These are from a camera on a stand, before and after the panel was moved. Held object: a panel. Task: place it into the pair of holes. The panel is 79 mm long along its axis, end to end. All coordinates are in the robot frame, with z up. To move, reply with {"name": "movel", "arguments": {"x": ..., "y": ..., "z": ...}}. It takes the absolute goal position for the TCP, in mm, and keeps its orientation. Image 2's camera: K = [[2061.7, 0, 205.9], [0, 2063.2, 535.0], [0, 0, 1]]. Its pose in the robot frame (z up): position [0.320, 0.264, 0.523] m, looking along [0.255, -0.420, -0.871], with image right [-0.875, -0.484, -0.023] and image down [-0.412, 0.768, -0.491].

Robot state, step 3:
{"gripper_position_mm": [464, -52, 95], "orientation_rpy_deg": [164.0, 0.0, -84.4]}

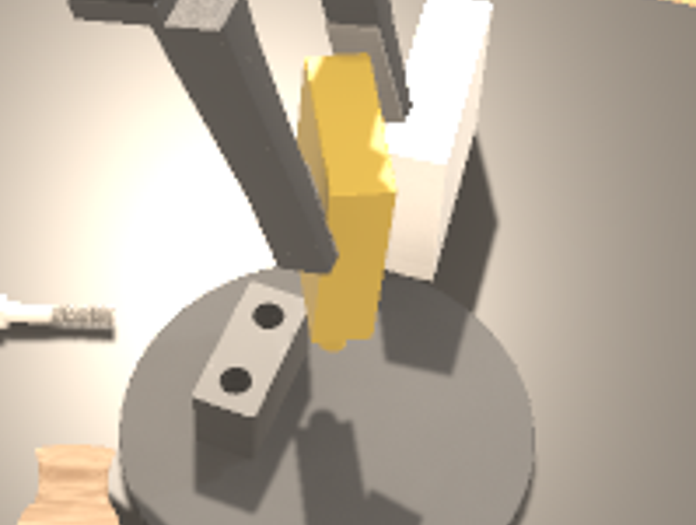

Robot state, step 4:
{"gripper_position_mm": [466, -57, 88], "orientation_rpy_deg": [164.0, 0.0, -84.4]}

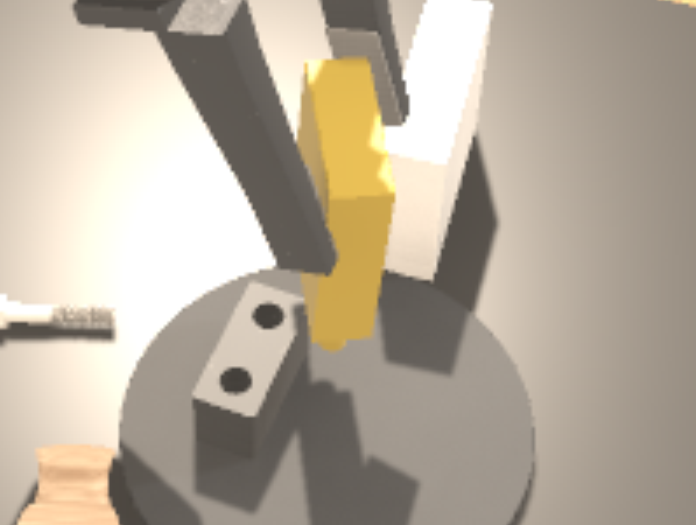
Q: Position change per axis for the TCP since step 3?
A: [2, -5, -7]
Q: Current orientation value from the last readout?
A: [164.0, 0.0, -84.4]
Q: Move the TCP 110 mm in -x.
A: {"name": "movel", "arguments": {"x": 356, "y": -57, "z": 88}}
